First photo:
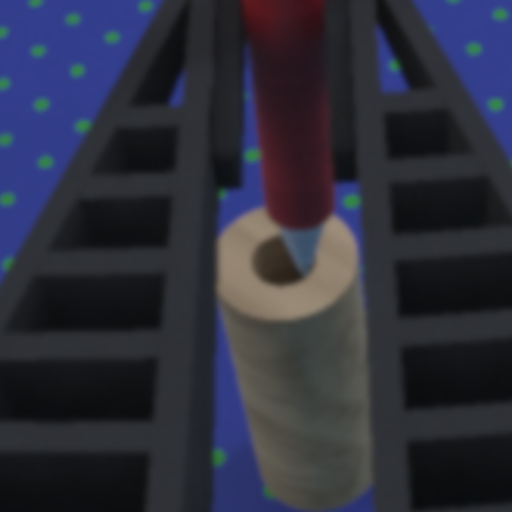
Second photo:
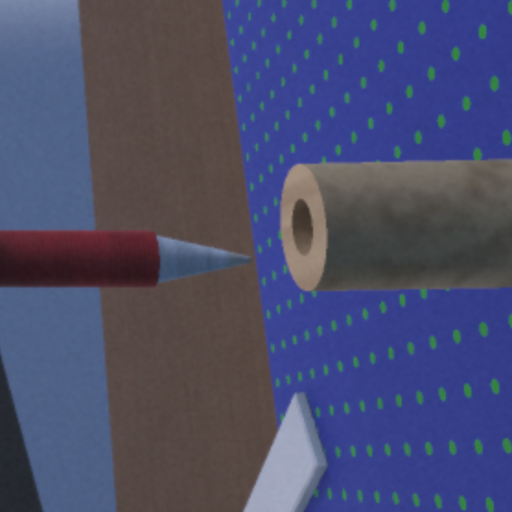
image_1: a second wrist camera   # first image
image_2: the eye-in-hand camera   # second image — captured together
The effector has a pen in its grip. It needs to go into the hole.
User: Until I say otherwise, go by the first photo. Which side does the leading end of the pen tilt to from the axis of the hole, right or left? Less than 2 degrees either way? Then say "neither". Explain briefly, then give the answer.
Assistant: Leading end at (305, 273)
30 mm back along its center line: (291, 90)
If it were straight, that would be at (276, 87)
The difference has a component of 14.4 px right
At about 10.64 px/mm, that's 14.4 / 10.64 = 1.4 mm
Its rear end leans asin(1.4 / 30) = 3° that way, so its leading end points left
Answer: Left
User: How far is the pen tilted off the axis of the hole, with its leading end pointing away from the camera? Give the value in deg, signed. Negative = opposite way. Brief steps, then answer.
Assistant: If it were straight, the pen would be seen about 36° from end-on
It's seen about 35° from end-on
Its rear end leans 36 - 35 = 1° closer to the camera, so its leading end points farther from the camera
Answer: 1
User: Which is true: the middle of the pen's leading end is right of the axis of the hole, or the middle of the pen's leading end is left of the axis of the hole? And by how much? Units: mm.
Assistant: Right, 2.2 mm
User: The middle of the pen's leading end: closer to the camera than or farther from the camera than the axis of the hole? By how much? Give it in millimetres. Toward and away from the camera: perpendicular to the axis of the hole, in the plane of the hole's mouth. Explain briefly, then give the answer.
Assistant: The first photo: leading end at (305, 273), hole at (284, 259)
The second photo: leading end at (250, 259), hole at (302, 227)
Let g be the gap along the axis, d the offset away from the first photo's camera, and s the offset to the right in the first photo
s ≈ 2.2 mm
In the first photo it looks -1.9 mm out along the axis: 0.6 g + 0.8 d - 0.01 s = -1.9
In the second photo it looks 6.5 mm out along the axis: 0.94 g + 0.28 d - 0.19 s = 6.5
Solving: g = 10.4 mm, d = -10.1 mm
Answer: Closer, 10.1 mm
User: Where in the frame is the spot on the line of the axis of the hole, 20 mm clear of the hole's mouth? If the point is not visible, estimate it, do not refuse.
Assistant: (265, 151)
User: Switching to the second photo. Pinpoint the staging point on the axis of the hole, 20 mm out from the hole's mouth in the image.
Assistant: (157, 230)
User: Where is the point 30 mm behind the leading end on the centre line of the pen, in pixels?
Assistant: (18, 258)
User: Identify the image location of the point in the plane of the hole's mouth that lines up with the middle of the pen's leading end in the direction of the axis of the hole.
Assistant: (331, 258)
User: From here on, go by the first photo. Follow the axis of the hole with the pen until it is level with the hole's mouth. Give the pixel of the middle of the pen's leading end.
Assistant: (313, 325)
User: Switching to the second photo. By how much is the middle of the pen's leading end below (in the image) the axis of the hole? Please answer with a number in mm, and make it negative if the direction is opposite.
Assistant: 4.2
